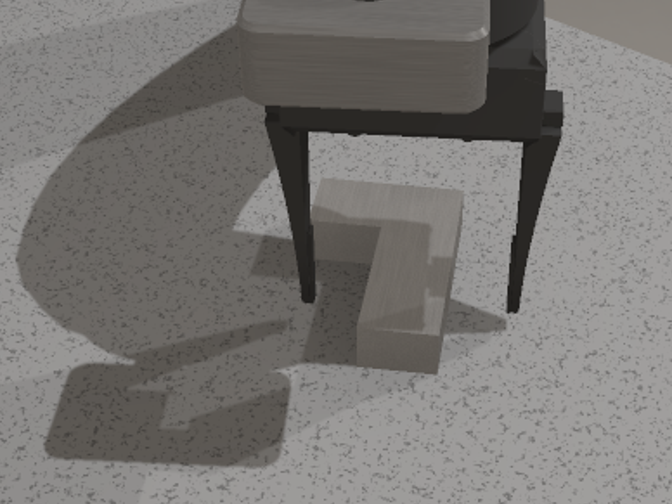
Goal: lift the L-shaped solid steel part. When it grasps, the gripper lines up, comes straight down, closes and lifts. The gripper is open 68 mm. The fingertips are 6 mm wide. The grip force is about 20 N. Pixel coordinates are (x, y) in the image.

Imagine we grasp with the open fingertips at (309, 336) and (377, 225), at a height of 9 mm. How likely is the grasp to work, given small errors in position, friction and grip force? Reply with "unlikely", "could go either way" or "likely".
unlikely
